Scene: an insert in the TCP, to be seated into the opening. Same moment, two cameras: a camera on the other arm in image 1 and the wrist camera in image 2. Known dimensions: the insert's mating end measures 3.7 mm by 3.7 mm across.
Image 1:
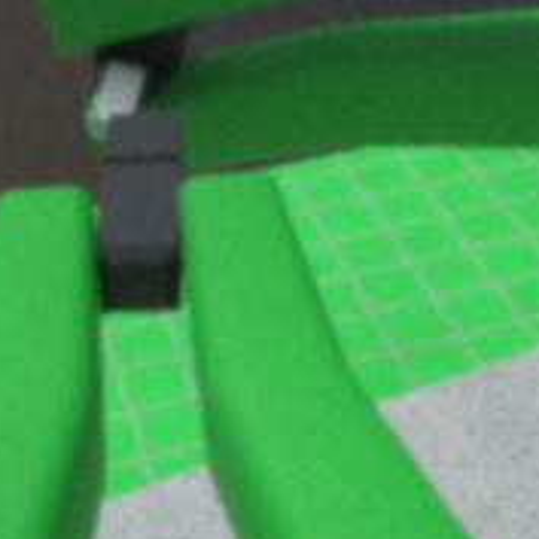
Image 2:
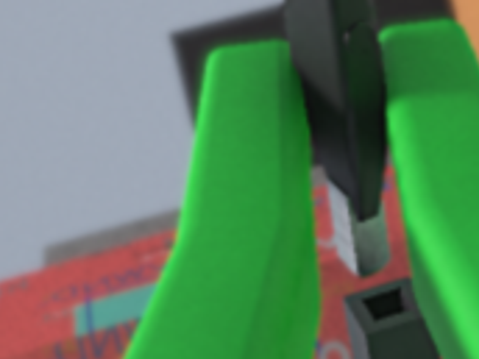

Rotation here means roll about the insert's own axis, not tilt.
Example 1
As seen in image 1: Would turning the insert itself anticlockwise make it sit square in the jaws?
yes
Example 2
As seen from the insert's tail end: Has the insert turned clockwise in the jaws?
no
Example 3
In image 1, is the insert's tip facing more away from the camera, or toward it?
toward
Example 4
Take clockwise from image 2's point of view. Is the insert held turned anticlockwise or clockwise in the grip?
anticlockwise
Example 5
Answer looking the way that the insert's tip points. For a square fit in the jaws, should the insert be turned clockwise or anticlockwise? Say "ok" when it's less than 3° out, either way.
clockwise
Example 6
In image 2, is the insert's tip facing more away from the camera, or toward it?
away
